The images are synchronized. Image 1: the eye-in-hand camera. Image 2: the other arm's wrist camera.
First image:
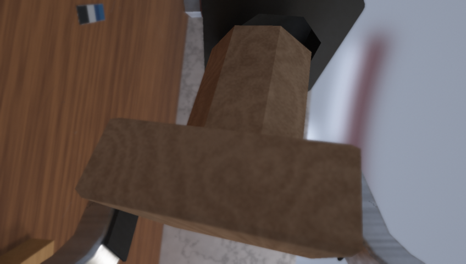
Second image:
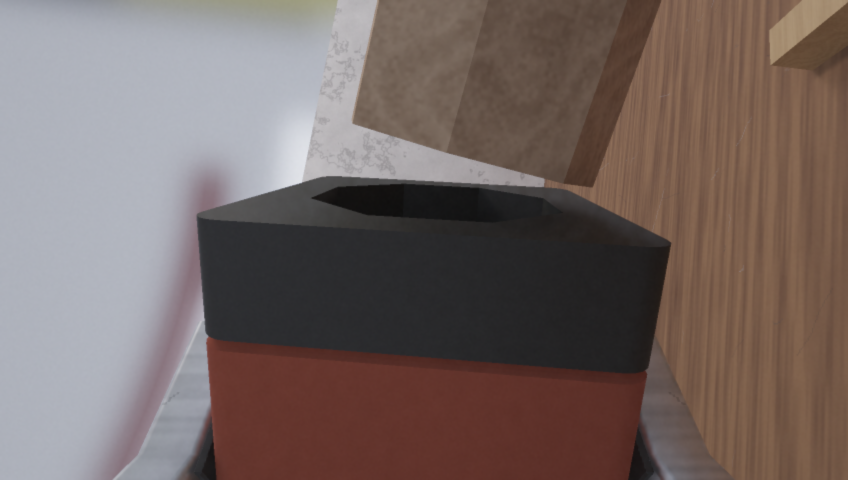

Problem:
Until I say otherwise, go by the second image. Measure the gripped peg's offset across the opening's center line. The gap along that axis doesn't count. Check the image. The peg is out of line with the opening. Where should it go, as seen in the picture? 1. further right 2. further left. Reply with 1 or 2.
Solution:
2
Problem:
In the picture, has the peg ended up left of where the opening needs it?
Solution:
No
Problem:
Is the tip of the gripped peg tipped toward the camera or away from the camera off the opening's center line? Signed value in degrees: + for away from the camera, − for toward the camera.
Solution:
1
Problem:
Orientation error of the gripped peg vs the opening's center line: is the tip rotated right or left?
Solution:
Left
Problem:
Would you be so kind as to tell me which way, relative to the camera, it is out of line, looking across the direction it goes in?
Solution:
Toward the camera
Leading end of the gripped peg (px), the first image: [260, 65]
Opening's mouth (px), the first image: [269, 54]
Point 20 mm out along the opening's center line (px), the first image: [273, 109]
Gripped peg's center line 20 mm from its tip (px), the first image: [248, 122]
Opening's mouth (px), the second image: [436, 198]
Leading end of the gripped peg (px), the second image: [466, 152]
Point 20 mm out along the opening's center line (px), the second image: [445, 27]
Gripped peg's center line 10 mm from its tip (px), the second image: [491, 66]
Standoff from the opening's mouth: 6 mm
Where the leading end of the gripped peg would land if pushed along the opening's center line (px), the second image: [463, 201]
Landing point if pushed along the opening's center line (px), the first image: [259, 49]
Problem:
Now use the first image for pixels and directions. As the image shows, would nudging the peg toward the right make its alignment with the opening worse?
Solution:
No
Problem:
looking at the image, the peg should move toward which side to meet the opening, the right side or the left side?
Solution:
the right side
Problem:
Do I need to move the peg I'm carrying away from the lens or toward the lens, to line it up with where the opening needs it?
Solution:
I need to move it away from the lens.
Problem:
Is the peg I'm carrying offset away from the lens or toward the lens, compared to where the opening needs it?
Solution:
It's offset toward the lens.
